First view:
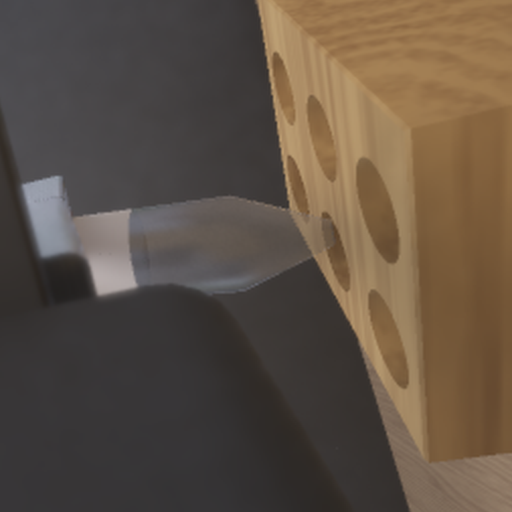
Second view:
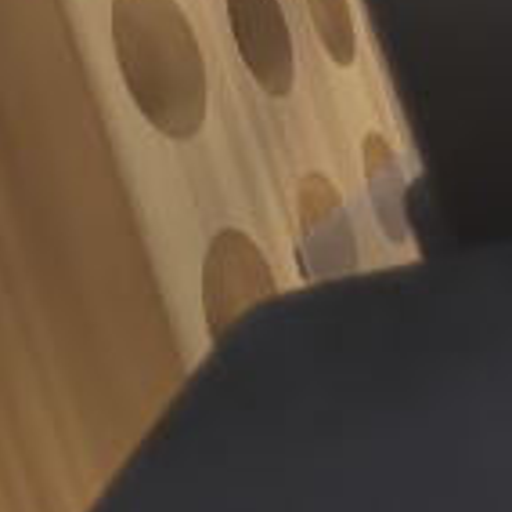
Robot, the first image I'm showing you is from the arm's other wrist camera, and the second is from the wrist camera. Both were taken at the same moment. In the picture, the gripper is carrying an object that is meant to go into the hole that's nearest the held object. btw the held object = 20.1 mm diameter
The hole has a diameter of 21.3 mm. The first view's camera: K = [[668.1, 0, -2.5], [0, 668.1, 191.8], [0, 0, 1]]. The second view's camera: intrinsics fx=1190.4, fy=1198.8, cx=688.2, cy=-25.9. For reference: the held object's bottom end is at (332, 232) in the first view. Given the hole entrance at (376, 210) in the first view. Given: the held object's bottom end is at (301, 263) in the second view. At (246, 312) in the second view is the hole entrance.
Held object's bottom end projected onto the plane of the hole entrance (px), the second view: (240, 282)
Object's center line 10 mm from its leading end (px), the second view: (379, 237)
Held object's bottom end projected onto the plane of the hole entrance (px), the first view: (376, 223)
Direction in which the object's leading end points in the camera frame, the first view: [0.91, -0.15, -0.38]
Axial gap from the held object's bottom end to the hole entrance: 0.0080 m
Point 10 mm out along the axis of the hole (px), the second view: (323, 289)
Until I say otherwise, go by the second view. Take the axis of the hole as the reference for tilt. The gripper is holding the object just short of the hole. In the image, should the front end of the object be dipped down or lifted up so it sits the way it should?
up
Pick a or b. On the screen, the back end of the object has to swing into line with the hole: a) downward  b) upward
a
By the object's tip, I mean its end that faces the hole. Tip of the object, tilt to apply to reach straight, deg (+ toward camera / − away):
-10°
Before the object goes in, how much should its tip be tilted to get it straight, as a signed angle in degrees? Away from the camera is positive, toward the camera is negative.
+10°
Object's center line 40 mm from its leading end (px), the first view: (134, 254)
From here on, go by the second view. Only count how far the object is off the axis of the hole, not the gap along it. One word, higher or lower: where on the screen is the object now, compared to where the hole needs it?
higher
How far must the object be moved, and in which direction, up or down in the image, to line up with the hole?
3.7 mm down
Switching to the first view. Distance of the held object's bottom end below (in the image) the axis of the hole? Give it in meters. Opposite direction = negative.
+0.0025
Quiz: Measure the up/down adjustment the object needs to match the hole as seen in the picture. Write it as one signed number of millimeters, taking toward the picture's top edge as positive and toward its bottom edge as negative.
+2.5 mm
